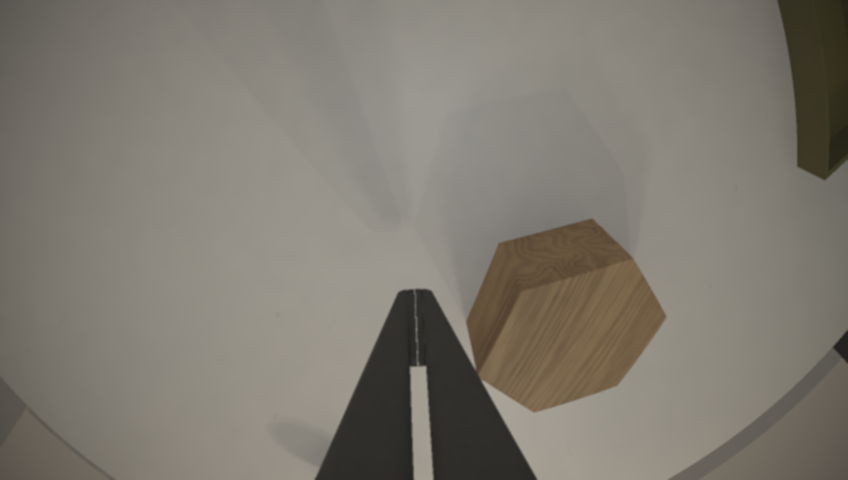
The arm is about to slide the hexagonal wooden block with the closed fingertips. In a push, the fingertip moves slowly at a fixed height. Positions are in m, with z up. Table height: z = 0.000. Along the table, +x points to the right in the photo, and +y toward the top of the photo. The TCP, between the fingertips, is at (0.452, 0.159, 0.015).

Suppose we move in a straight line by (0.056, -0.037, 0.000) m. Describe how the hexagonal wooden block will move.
It slides, and turns counterclockwise by about 40° (seen from above).

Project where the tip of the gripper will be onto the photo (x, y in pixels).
(538, 352)

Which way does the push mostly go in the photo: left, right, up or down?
right

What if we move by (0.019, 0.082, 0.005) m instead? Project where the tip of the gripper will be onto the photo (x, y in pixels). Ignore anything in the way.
(479, 61)

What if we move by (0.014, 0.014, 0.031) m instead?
(465, 315)
